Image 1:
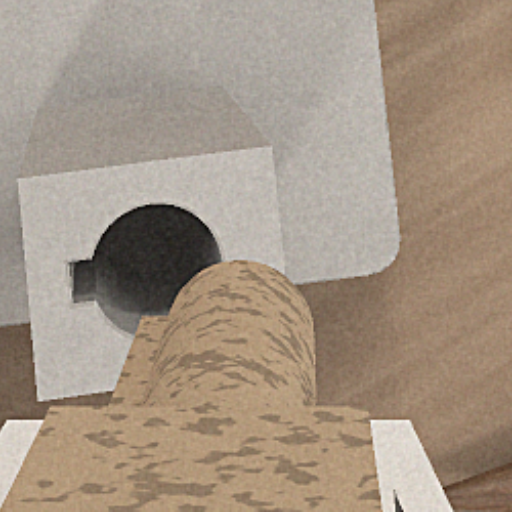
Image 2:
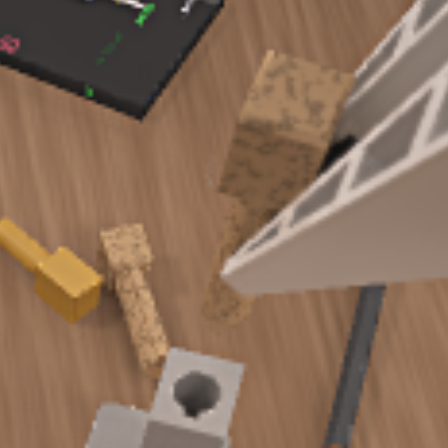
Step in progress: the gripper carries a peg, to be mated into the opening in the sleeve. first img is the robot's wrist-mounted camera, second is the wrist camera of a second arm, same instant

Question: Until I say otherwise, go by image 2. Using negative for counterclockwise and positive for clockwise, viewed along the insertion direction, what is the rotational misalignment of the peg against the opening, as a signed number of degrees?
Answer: +6°

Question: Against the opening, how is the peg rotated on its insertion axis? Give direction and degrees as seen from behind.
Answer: Clockwise 6°

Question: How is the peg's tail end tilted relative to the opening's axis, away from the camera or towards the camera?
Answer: Towards

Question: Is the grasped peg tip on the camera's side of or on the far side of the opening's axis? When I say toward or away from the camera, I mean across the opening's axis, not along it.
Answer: Far side

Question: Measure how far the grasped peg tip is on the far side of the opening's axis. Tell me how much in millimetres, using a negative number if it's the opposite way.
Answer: 4.5
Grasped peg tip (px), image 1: (239, 335)
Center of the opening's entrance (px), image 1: (156, 271)
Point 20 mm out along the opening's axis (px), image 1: (169, 336)
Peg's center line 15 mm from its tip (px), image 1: (230, 408)
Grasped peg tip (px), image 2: (225, 306)
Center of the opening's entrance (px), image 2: (197, 391)
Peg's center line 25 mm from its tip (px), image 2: (255, 220)
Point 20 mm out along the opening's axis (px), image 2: (217, 330)
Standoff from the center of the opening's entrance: 22.0 mm
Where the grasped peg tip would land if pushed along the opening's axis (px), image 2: (202, 375)
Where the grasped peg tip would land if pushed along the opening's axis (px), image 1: (213, 265)
